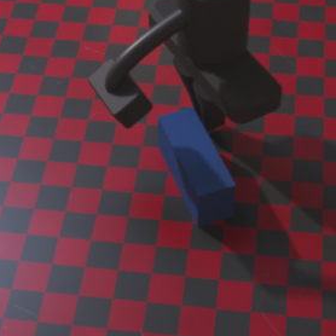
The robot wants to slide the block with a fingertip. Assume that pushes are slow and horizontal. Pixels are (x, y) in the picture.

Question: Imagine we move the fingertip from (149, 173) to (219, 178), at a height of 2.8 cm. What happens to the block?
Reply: It slides, and turns counterclockwise by about 35° (seen from above).
